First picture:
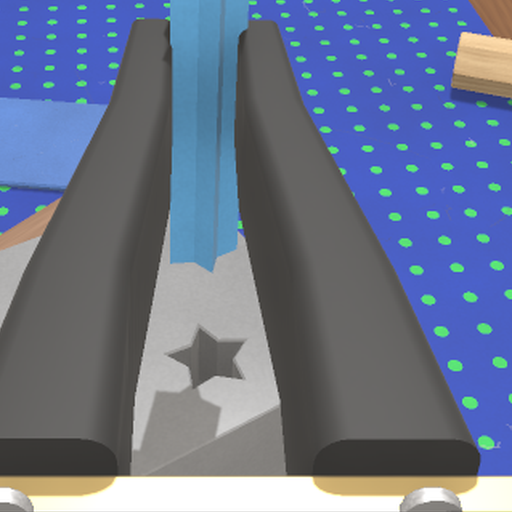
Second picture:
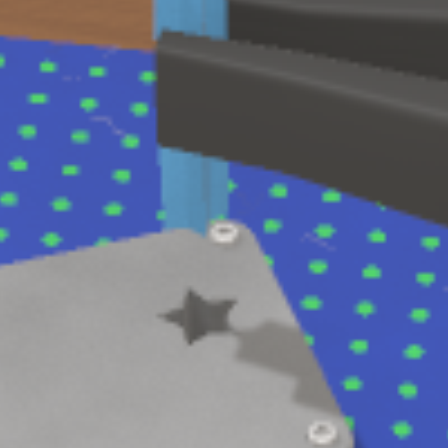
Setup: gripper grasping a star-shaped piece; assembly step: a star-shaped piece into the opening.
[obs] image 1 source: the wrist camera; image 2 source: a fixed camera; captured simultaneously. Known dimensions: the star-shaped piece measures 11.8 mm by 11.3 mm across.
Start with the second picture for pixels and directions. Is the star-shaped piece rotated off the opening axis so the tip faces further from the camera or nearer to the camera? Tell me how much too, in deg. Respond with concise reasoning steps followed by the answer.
Tip at (192, 214)
30 mm back along its center line: (188, 75)
If it were straight, that would be at (188, 75)
The difference has a component of 0.0 px further from the camera
At about 3.84 px/mm, that's 0.0 / 3.84 = 0.0 mm
Its top leans asin(0.0 / 30) = 0° that way
Answer: 0°
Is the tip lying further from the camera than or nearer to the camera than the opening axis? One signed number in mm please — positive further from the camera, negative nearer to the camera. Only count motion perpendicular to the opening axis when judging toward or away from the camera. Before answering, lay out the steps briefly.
The second picture: tip at (192, 214), opening at (202, 315)
The first picture: tip at (200, 249), opening at (209, 356)
Let g be the gap along the axis, d the offset away from the second picture's camera, and s the offset to the right in the second picture
s ≈ -1.3 mm
In the second picture it looks 17.3 mm out along the axis: 0.73 g + 0.68 d = 17.3
In the first picture it looks -2.1 mm across the axis (right is positive): 0.96 d + 0.29 s = -2.1
Solving: g = 25.4 mm, d = -1.8 mm
Answer: -1.8
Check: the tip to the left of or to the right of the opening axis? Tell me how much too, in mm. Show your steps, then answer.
Tip at (192, 214), opening at (202, 315)
Gap along the axis ≈ 25.2 mm
Pushed straight in, it lands at (194, 322)
Its miss has a component of 7.4 px to the left
Scale that way ≈ 5.59 px/mm
Offset = 7.4 / 5.59 = 1.3 mm
Answer: left, 1.3 mm
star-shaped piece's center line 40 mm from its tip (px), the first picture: (204, 45)
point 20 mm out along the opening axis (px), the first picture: (211, 275)
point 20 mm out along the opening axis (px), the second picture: (200, 230)
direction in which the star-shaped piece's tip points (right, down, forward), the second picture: [-0.05, 0.64, 0.77]
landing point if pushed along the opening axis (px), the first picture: (198, 353)
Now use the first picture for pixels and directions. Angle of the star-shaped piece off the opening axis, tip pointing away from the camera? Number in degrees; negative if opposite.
0
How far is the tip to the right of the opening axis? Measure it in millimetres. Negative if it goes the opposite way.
-2.1
